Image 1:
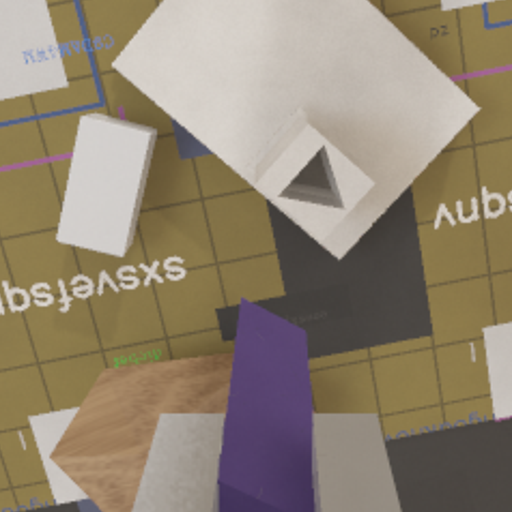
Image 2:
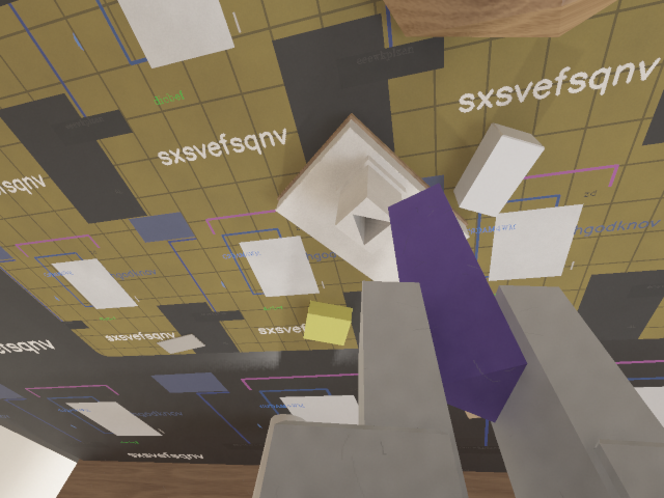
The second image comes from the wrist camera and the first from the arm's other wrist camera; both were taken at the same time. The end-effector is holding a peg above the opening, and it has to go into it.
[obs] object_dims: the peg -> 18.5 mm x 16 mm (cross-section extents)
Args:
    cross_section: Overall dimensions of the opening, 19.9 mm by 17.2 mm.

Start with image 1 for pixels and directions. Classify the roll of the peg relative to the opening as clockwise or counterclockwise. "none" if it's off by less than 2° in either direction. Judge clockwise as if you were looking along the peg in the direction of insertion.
Counterclockwise

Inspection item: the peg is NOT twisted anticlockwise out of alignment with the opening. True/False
False

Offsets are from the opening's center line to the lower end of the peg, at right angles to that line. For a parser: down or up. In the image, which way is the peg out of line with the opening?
down

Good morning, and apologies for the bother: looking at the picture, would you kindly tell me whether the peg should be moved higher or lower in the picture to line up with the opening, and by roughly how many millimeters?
Higher, by 32.2 mm

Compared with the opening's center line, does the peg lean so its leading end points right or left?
Right

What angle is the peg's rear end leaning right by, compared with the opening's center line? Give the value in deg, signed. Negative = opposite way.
-2

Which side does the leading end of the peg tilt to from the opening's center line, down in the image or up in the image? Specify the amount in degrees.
Up, 4°

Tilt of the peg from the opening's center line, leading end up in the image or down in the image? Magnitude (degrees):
Up, 4°
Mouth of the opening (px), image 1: x=315, y=183
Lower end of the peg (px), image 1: x=263, y=330
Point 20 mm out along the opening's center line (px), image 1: x=322, y=196
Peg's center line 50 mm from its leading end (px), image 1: x=257, y=454
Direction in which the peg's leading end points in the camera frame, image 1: [0.00, -0.32, 0.95]
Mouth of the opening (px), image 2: x=369, y=227
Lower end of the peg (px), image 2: x=418, y=207
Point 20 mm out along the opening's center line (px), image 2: x=369, y=254
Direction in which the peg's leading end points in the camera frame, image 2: [0.07, -0.58, 0.81]
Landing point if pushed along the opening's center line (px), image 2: x=411, y=167
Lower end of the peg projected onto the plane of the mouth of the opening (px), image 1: x=261, y=291

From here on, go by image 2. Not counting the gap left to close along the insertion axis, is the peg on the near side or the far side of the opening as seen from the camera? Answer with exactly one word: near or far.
near

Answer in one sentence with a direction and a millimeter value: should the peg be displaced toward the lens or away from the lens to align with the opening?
It should be displaced 29.7 mm away from the lens.

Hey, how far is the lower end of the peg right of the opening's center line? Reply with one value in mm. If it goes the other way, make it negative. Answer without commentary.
20.0

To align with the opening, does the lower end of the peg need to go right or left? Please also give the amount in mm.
Left, 20.0 mm
